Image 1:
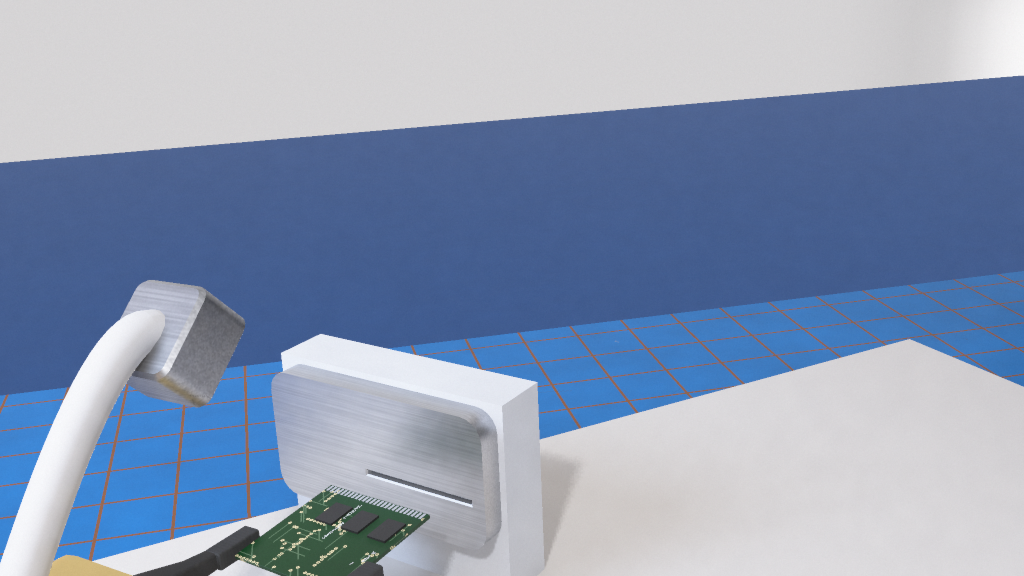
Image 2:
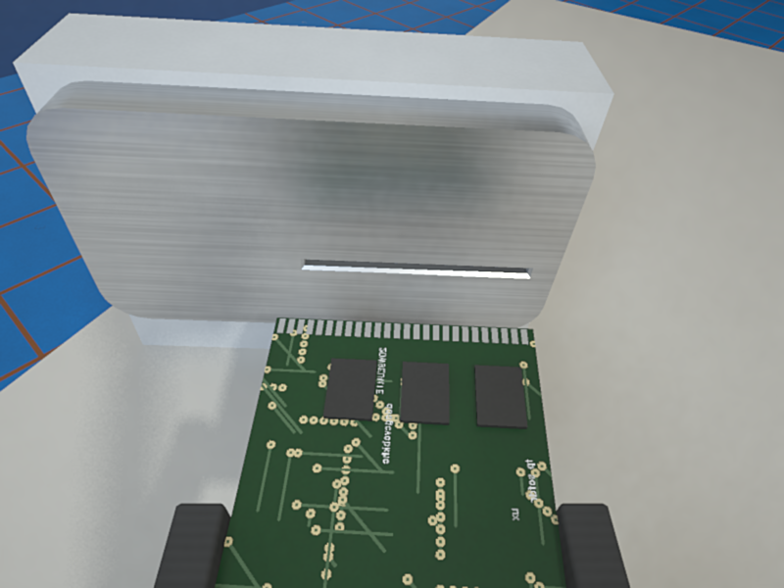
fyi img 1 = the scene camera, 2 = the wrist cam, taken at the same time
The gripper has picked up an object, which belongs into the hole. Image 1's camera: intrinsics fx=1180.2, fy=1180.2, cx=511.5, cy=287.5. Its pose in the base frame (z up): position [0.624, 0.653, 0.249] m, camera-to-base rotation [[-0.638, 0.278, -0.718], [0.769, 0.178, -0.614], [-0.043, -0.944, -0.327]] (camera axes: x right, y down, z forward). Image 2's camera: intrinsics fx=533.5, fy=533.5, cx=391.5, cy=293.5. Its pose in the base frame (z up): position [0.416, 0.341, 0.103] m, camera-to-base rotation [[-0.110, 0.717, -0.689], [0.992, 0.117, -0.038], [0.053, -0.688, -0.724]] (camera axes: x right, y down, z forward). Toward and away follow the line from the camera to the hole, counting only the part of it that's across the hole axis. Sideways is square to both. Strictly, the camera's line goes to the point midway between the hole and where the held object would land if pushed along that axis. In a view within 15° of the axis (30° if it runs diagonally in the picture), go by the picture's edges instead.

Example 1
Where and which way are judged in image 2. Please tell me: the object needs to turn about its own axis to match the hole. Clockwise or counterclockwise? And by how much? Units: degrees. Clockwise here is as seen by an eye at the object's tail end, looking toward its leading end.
3 deg clockwise
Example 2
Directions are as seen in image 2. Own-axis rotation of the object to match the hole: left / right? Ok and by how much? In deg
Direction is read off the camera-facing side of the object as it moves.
3 deg right
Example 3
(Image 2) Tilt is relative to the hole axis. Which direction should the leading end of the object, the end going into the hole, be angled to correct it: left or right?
left
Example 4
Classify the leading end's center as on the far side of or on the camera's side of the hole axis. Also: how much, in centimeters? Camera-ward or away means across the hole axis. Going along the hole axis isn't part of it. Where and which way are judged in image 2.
0.29 cm to the camera's side
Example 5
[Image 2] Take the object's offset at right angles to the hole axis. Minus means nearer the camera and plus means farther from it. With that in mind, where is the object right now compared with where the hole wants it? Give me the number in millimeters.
-2.9 mm
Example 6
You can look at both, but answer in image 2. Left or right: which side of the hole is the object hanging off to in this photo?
left
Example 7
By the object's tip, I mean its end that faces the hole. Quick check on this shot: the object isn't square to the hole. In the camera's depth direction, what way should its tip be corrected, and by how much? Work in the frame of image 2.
Away from the camera, 6°
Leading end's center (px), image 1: (379, 500)
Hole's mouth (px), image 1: (417, 487)
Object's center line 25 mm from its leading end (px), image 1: (336, 534)
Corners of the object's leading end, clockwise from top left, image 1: (332, 485), (428, 513), (429, 517), (333, 488)
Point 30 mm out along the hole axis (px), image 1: (370, 520)
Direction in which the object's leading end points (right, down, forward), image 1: [0.58, -0.39, 0.72]
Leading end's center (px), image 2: (403, 324)
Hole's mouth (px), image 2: (417, 268)
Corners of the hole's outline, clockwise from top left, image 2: (305, 261), (528, 270), (526, 276), (305, 267)
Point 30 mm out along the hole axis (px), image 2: (422, 372)
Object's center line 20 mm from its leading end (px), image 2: (399, 413)
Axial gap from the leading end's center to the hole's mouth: 1.97 cm
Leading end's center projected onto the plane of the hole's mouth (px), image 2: (402, 260)
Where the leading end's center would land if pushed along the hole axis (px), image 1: (409, 479)
